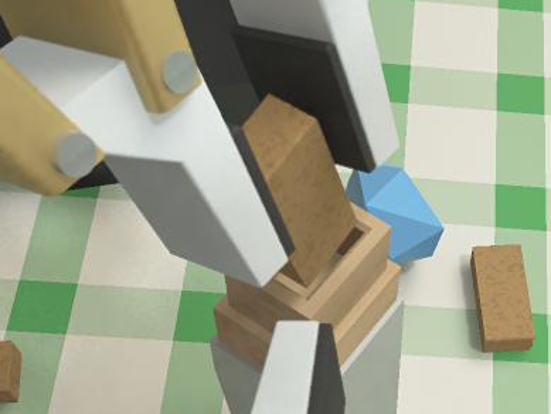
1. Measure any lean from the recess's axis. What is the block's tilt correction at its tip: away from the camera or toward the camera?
The tip needs 8° toward the camera.
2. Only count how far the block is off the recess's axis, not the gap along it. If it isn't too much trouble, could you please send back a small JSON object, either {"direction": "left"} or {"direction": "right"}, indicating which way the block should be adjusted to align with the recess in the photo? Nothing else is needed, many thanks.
{"direction": "left"}
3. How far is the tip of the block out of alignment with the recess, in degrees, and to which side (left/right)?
13 degrees, right
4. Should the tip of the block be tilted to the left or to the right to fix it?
The tip should be tilted to the left.
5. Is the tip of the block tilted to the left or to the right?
The tip is tilted to the right.
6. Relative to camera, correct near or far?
Far
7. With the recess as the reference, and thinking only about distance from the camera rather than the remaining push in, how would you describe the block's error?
Closer to the camera than the target
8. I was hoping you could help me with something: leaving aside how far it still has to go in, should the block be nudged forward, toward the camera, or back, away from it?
back
